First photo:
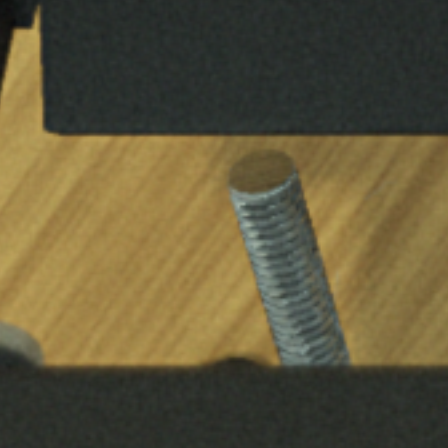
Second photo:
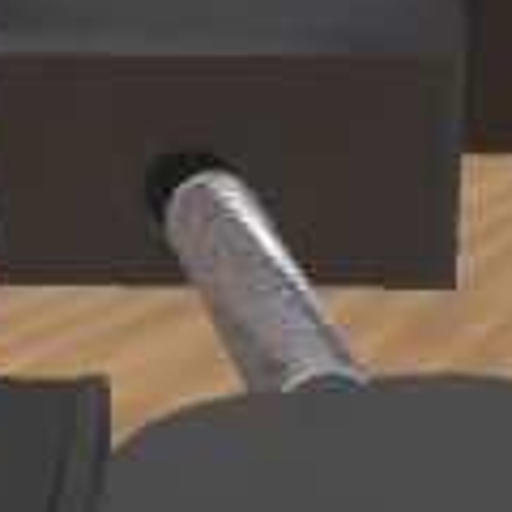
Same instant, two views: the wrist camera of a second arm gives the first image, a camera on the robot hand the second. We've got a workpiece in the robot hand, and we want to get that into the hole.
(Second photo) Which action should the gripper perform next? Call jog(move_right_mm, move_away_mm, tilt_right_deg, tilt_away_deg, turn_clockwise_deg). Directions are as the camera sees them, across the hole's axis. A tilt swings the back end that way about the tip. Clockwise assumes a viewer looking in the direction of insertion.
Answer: jog(-1.9, 3.7, -15, 2, 0)
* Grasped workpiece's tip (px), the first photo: [260, 171]
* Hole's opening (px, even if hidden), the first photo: [239, 60]
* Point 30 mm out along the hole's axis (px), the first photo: [237, 292]
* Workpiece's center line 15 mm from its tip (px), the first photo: [293, 284]
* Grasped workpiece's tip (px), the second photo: [210, 213]
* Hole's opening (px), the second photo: [190, 196]
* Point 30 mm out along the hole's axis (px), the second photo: [172, 359]
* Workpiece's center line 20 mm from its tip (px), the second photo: [270, 322]
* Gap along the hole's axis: 11.3 mm
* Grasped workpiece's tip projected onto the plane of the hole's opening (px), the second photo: [214, 160]
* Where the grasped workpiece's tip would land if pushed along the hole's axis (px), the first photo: [261, 78]
